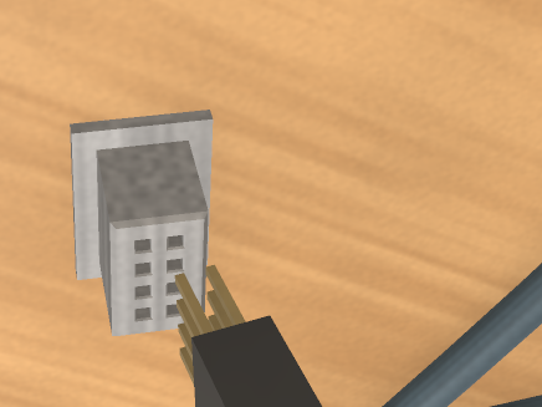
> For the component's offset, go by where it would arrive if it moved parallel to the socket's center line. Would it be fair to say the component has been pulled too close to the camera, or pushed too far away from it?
pushed
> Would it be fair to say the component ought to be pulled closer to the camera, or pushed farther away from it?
pulled
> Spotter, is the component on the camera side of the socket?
No
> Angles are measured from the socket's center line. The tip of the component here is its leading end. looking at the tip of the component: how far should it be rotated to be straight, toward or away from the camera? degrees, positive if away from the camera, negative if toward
-4°
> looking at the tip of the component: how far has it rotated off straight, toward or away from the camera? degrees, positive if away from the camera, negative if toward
+4°
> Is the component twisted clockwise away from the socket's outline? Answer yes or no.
No
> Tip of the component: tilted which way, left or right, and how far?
9° to the left
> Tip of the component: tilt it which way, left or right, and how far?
9° to the right
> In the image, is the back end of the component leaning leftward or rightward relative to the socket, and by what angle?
Rightward, 9°
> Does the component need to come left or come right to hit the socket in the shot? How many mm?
Left, 2.3 mm
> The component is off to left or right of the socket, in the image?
Right
